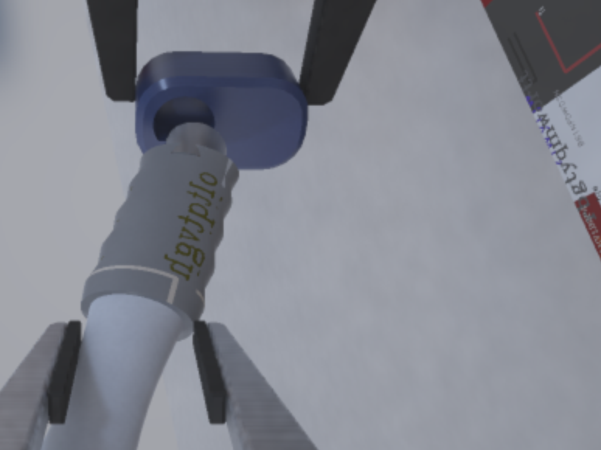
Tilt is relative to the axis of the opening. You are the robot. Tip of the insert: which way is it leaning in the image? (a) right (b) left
a

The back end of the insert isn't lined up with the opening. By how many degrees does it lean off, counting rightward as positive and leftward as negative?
-16°

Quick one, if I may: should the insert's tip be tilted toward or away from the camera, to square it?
Away

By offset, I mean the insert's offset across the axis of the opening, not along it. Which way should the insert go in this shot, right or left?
It should go left.

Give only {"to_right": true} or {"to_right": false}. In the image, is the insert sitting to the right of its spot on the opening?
{"to_right": true}

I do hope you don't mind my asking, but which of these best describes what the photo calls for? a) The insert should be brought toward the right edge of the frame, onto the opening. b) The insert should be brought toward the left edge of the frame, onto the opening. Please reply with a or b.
b

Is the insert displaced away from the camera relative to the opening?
Yes

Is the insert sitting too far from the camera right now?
Yes

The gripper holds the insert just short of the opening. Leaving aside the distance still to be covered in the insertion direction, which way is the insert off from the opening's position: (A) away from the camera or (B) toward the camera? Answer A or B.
A

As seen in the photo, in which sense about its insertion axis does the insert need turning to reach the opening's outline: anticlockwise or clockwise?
clockwise

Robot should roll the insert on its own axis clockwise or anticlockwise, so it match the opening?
clockwise

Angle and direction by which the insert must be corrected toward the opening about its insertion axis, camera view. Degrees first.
3° clockwise
